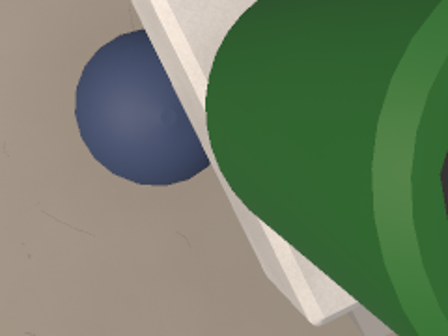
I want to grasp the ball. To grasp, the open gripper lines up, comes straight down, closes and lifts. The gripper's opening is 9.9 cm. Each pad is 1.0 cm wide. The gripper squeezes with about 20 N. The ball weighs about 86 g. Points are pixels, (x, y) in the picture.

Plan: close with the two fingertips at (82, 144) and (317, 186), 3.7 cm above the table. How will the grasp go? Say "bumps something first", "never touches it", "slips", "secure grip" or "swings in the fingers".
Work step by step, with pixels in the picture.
Way in: a finger hits the ball at (85, 134).
Answer: bumps something first
